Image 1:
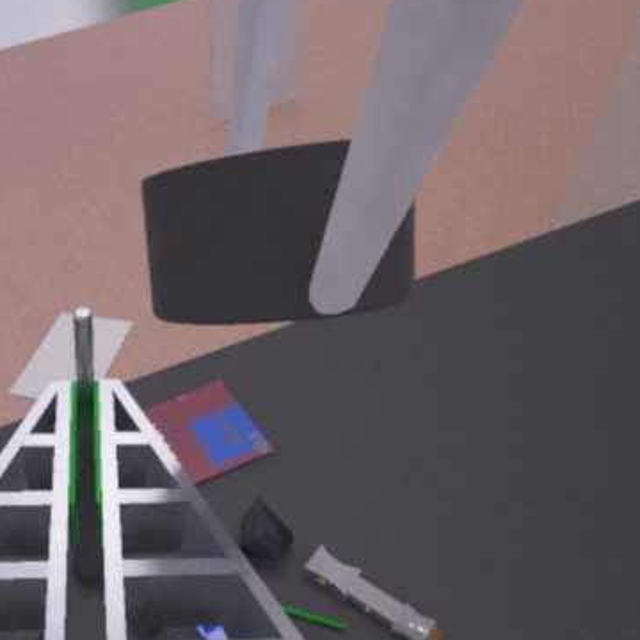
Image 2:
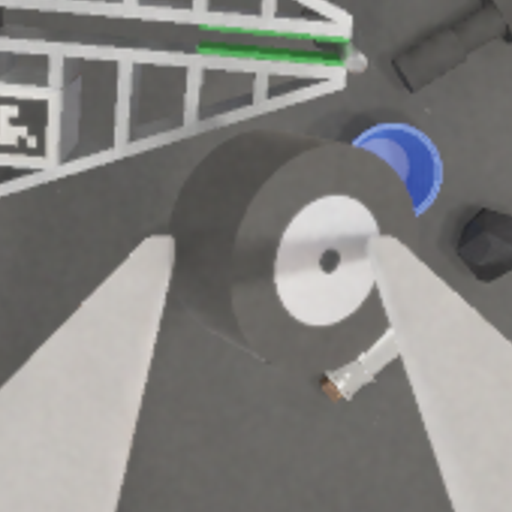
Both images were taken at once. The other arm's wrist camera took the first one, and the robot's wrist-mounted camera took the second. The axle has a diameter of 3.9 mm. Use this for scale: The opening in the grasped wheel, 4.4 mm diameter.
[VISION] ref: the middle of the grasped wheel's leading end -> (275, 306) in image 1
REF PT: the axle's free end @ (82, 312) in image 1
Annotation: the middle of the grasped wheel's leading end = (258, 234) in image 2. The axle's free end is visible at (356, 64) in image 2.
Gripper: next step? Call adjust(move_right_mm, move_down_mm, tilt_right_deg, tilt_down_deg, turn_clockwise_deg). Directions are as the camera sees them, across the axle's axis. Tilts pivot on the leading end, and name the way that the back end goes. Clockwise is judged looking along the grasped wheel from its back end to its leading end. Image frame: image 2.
adjust(18.5, -29.6, -33, 2, 0)
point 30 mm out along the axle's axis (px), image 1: (77, 163)
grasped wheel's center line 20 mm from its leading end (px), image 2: (324, 259)
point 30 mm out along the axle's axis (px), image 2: (375, 88)
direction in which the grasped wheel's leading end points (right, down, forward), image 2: [-0.55, -0.16, 0.82]
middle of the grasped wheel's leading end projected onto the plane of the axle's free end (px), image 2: (258, 215)
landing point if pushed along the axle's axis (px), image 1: (260, 364)

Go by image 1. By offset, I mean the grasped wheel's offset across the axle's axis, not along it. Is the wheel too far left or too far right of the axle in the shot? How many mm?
Right, 33.4 mm

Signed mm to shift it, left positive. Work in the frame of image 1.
33.4 mm

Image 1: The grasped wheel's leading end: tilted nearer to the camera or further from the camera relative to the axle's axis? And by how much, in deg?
nearer, 31.9 degrees

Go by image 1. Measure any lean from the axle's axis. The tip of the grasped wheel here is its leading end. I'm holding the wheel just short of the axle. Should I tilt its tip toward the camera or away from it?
Away from the camera.
